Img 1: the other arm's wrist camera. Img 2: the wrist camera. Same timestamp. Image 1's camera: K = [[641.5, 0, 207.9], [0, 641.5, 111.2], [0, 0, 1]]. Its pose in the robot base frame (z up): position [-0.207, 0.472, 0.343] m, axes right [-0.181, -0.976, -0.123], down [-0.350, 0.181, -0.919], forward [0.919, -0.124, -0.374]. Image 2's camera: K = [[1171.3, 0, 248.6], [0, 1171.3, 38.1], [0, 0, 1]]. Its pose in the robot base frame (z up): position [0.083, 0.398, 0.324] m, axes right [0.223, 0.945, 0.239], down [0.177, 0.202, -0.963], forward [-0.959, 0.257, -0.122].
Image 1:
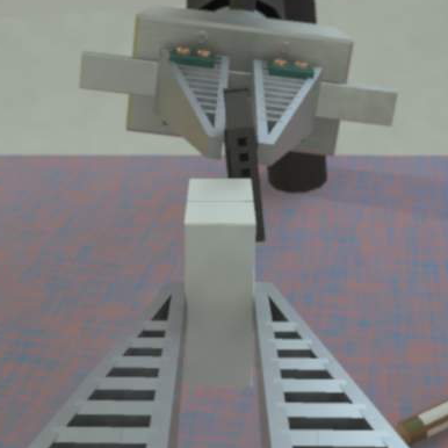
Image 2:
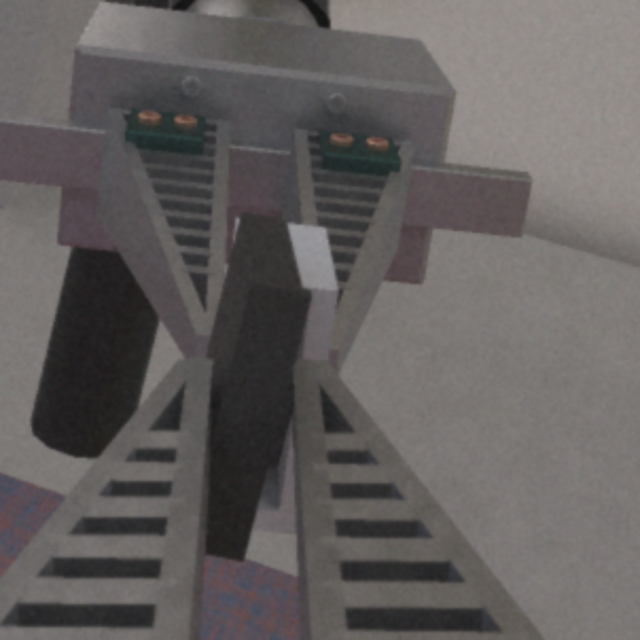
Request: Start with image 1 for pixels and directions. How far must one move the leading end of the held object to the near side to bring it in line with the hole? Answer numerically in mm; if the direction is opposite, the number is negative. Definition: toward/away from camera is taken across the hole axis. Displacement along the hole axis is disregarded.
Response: -15.5
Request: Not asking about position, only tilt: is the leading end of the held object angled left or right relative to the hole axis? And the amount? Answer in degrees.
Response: right, 1°
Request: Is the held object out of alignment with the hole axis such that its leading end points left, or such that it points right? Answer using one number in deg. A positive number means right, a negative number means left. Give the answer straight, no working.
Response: +1
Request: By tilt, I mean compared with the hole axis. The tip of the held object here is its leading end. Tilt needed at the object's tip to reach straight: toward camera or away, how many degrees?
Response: Toward, 4°
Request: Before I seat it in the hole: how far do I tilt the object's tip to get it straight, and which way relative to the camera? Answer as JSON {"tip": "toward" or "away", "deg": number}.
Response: {"tip": "toward", "deg": 4}
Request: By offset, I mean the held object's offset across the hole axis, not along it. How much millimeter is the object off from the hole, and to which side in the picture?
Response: 7.5 mm to the right
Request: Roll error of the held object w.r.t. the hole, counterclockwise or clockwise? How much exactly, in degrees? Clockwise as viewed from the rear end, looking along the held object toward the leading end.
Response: clockwise, 6°
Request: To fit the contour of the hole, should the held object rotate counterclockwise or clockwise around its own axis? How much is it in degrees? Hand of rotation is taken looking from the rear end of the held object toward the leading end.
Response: counterclockwise, 6°
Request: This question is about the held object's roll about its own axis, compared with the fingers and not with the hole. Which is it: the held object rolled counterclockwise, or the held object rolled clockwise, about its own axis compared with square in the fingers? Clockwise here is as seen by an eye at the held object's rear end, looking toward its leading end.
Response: clockwise
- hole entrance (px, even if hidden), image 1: [220, 253]
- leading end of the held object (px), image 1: [247, 187]
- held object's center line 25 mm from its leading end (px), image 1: [241, 147]
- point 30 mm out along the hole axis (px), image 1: [220, 203]
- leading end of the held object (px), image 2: [237, 323]
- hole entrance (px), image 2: [269, 411]
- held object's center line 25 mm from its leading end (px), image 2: [245, 408]
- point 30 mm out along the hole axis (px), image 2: [277, 542]
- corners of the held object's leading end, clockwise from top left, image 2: [241, 210], [288, 220], [234, 433], [188, 424]
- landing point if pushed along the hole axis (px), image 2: [237, 308]
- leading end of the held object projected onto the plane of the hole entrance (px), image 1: [247, 195]
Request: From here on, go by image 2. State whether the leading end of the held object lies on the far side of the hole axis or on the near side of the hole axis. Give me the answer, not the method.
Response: near side
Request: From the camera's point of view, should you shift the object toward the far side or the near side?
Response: The far side
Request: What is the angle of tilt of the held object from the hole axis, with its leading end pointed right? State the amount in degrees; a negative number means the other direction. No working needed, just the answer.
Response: -2
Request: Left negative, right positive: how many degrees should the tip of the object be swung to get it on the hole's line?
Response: 2°
